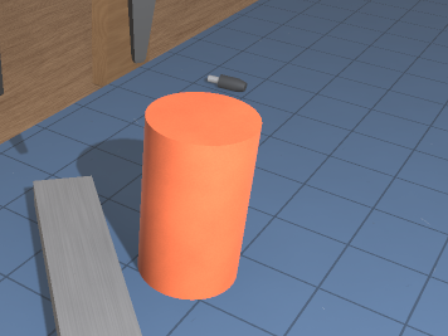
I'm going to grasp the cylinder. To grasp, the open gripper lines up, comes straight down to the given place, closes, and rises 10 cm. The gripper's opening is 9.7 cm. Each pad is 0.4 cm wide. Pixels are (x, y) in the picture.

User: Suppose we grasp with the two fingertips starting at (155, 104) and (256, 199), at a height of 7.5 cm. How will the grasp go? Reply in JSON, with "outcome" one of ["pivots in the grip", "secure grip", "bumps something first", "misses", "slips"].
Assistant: {"outcome": "secure grip"}
